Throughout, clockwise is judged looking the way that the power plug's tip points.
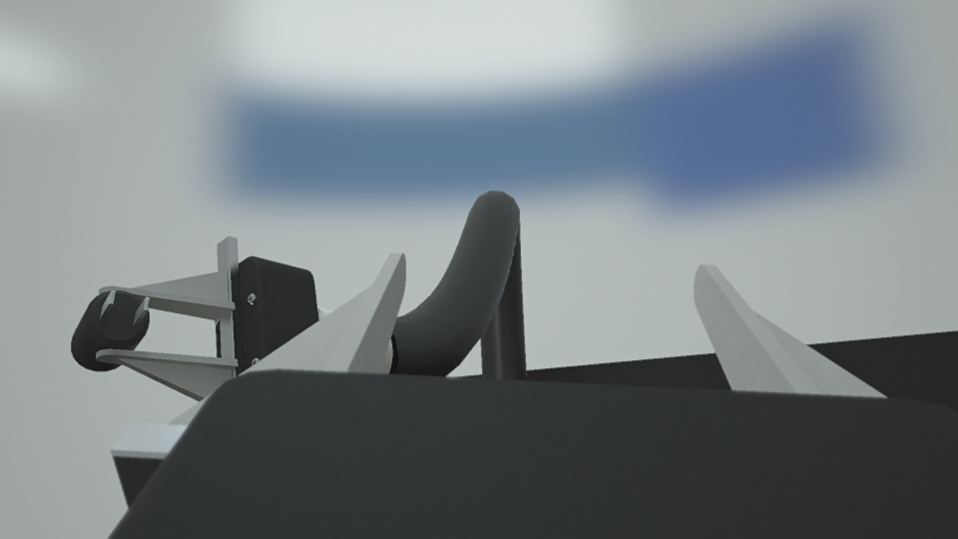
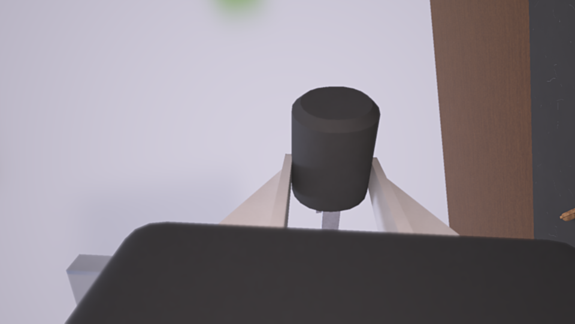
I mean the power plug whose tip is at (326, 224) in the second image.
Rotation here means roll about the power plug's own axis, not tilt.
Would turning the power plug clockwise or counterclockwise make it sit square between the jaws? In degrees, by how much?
Clockwise, 8 degrees
